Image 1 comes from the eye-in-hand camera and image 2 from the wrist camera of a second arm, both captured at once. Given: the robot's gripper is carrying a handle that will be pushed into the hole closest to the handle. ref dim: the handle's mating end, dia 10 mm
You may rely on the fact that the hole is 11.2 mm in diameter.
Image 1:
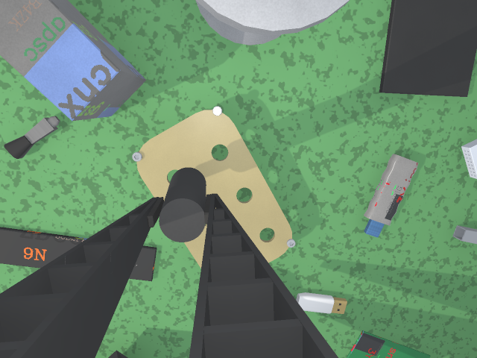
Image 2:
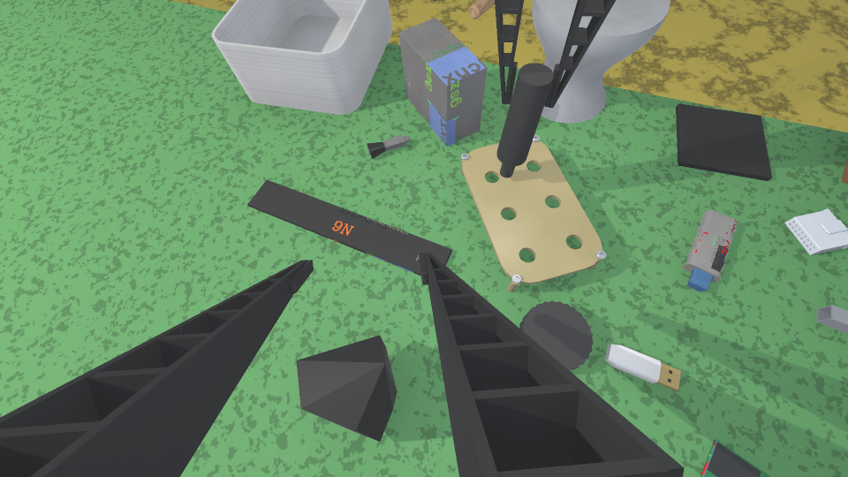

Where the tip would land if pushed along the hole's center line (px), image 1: (190, 175)
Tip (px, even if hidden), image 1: (189, 177)
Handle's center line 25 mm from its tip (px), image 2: (513, 149)
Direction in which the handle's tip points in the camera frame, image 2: [0.02, 0.46, 0.89]
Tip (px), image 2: (506, 172)
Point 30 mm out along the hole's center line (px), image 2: (497, 150)
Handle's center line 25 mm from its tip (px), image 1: (188, 186)
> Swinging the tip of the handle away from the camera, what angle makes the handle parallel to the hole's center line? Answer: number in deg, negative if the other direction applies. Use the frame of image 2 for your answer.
1
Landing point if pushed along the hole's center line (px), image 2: (505, 177)
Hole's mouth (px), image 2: (492, 176)
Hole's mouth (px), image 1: (175, 177)
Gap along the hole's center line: 5.9 mm
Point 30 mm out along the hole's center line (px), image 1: (169, 189)
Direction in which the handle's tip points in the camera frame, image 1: [-0.12, -0.21, 0.97]
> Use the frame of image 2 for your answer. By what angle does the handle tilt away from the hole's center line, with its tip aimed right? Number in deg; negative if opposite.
-2
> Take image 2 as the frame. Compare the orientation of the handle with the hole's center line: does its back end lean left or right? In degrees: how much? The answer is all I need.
2 degrees right
